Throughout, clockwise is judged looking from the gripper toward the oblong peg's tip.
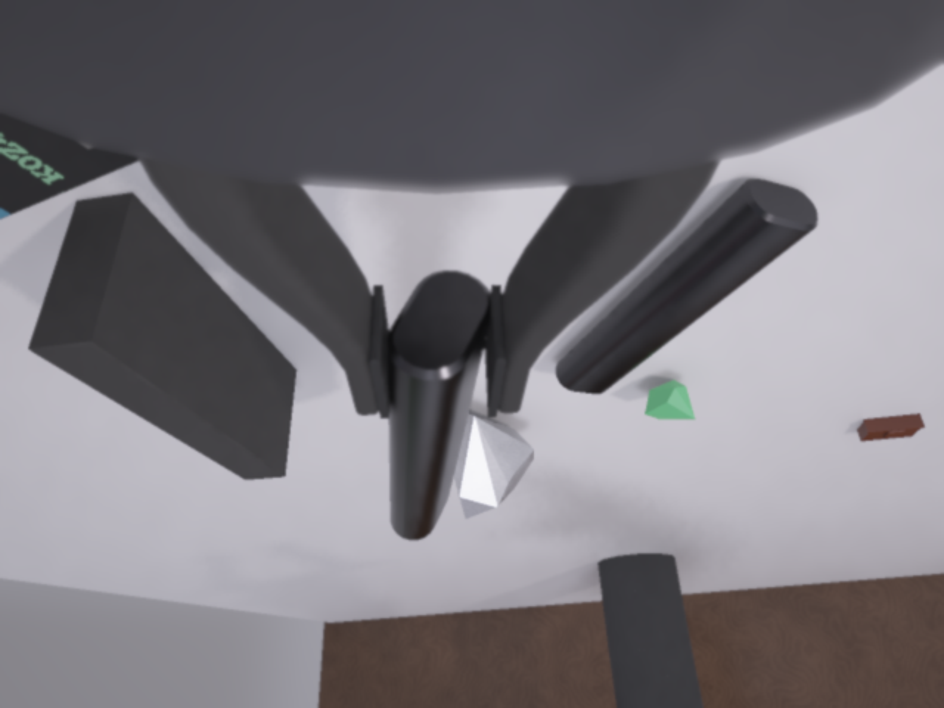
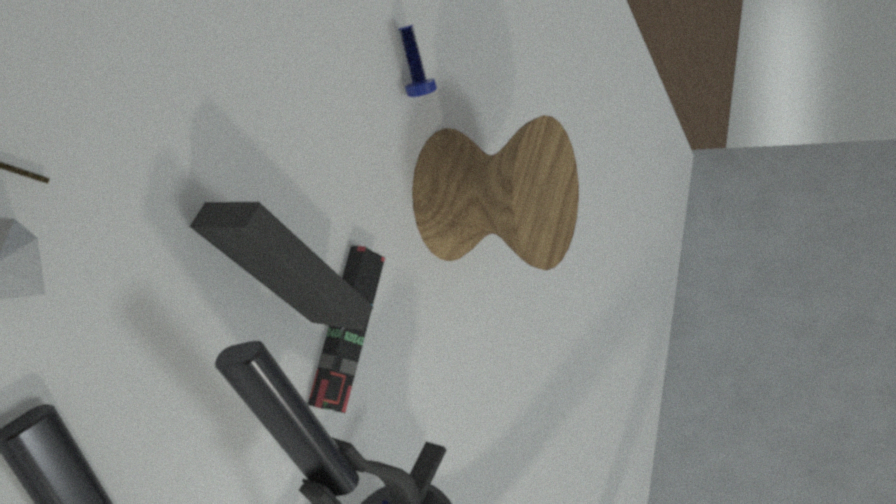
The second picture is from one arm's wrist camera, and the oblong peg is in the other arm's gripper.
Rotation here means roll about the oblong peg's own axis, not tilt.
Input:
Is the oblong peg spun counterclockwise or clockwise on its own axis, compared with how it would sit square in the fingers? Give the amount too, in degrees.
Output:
26° clockwise

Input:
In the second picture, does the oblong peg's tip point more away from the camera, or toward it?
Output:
toward
